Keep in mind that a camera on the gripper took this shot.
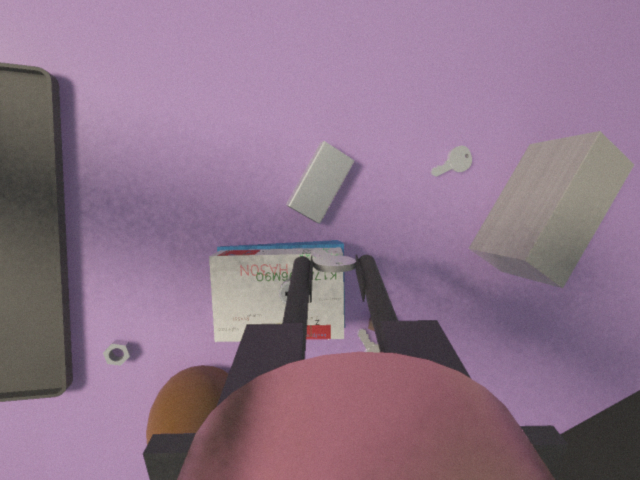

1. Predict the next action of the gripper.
Swing the held key's back end 20° left and 3° up in the image, pivoting on its tip. Shift the held key 17.3 mm left and 32.3 mm down in the image. Then slide it straight in.
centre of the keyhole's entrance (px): (291, 293)
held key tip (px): (315, 251)
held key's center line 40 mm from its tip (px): (339, 267)
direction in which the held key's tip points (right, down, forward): [-0.34, -0.18, 0.92]
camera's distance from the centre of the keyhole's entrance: 24.5 cm
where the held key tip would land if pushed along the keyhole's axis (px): (316, 248)
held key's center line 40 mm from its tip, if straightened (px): (314, 263)
